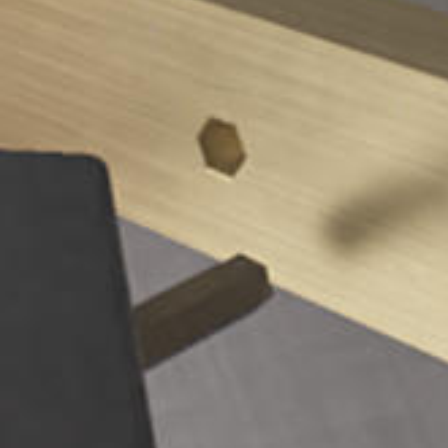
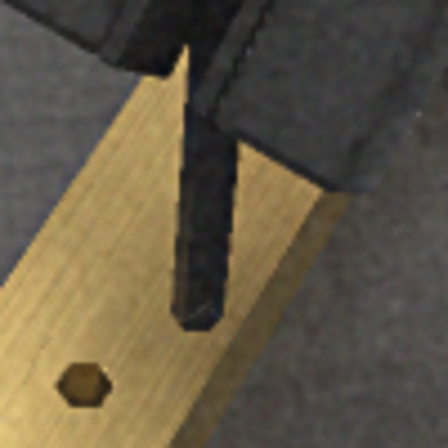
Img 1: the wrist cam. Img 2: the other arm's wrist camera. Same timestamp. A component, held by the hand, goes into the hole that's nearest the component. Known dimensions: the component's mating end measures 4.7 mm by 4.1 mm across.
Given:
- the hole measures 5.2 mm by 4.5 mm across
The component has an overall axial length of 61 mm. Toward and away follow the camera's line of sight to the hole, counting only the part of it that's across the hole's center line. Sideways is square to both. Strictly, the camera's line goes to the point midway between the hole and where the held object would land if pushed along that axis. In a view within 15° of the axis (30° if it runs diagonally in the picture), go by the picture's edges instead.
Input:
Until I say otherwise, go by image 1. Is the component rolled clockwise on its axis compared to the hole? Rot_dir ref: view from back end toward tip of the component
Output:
yes

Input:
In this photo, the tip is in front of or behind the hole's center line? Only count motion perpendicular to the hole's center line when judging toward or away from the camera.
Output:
in front

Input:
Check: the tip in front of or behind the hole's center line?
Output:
in front

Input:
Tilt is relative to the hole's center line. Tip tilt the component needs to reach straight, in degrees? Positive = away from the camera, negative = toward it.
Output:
-10°

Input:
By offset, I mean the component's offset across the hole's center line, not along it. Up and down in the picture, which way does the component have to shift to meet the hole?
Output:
Up

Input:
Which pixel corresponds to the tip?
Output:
(249,281)

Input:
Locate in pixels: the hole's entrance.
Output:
(220,147)

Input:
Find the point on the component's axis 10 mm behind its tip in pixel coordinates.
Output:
(178,318)

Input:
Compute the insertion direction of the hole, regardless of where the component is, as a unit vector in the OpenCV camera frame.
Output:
[0.76, -0.18, 0.63]

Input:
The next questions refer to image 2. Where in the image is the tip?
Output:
(196,316)

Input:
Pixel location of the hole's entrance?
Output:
(84,384)

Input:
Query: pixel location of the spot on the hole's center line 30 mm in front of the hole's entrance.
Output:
(88,170)

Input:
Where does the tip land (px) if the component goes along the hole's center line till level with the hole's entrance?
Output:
(193,351)

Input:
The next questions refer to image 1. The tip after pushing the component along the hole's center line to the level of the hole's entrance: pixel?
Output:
(293,261)
